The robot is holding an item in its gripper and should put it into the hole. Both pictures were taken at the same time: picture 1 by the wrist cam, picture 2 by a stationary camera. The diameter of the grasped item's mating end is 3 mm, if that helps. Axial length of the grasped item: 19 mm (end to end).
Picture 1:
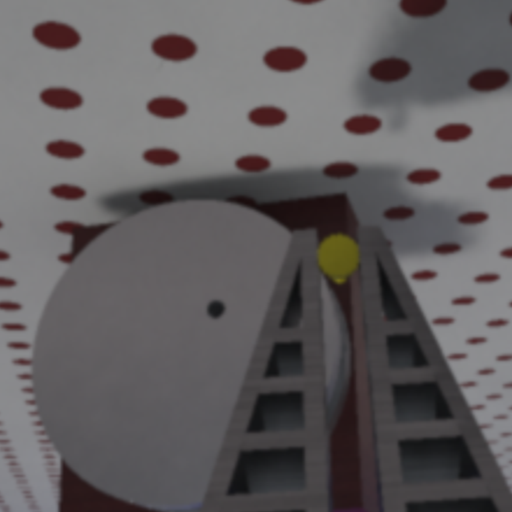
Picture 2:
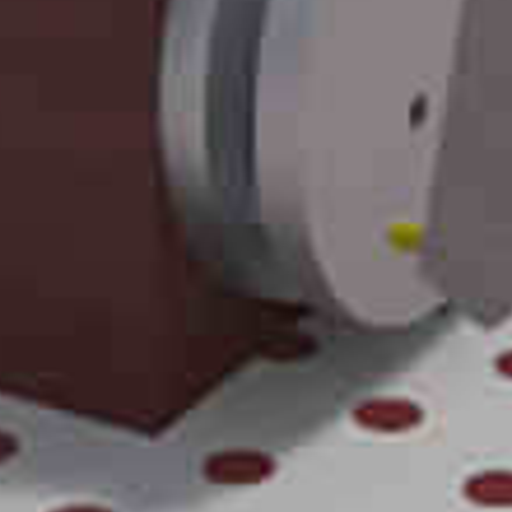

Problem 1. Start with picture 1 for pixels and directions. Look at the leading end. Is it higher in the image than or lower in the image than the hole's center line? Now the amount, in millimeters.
Higher, 0.6 mm
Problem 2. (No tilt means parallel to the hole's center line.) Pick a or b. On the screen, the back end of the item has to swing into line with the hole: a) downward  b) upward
b
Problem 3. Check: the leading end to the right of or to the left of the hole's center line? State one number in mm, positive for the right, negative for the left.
28.3
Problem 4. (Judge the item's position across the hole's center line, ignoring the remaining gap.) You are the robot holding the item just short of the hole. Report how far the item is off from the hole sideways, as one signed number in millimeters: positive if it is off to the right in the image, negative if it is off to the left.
+28.3 mm
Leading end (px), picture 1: (339, 274)
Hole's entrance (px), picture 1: (215, 309)
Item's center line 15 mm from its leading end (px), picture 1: (338, 259)
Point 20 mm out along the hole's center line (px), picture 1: (181, 274)
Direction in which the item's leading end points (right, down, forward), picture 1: [0.00, 0.12, 0.99]
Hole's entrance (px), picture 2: (417, 112)
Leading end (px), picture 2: (396, 236)
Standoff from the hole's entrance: 13.0 mm
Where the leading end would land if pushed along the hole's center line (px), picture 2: (281, 206)
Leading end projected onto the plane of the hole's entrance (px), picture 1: (352, 297)
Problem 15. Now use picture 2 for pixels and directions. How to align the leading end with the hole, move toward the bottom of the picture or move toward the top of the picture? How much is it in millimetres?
Up, 12.5 mm
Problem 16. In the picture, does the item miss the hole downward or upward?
It misses downward in the picture.
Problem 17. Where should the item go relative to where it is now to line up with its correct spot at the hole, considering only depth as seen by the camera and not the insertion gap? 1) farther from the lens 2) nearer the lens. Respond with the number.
1
